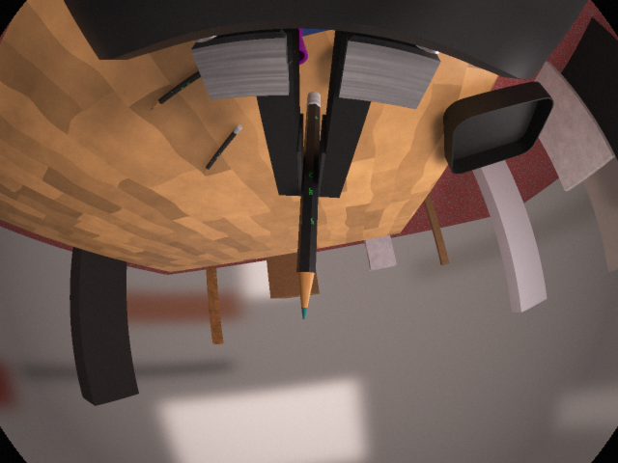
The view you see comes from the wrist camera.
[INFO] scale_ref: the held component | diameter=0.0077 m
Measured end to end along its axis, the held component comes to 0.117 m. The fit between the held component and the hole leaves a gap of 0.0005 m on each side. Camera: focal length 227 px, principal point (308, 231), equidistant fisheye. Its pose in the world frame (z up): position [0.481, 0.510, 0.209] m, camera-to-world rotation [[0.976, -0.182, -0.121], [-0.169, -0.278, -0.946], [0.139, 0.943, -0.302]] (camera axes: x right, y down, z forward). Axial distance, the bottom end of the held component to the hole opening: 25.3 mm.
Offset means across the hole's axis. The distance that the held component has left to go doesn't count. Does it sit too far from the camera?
Yes.
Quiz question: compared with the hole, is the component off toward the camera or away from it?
Away from it
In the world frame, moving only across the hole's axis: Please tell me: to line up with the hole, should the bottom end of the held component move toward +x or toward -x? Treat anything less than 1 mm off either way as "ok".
-x
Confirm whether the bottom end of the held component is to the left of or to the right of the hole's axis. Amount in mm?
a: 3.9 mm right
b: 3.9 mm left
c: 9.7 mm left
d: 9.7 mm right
a
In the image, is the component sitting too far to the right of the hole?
Yes
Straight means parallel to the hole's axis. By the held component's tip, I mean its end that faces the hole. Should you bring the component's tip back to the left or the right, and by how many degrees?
The left, 10°
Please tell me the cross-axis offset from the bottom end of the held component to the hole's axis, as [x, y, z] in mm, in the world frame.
[-4.2, 14.9, 0.0]
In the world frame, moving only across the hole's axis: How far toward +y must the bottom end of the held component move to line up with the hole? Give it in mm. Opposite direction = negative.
14.9
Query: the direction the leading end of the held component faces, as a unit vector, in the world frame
[0.18, -0.01, -0.98]
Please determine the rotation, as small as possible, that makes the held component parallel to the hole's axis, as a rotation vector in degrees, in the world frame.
[0, 10, 0]
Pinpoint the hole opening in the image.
(297, 56)
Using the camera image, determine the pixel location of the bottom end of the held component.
(314, 95)
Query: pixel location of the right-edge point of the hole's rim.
(304, 55)
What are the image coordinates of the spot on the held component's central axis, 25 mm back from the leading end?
(312, 125)
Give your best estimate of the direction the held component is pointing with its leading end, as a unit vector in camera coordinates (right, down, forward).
[0.04, -0.96, 0.28]
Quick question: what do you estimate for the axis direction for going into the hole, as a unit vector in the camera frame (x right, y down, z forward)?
[-0.14, -0.94, 0.30]
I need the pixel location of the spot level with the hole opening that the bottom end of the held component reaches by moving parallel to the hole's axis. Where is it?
(308, 73)
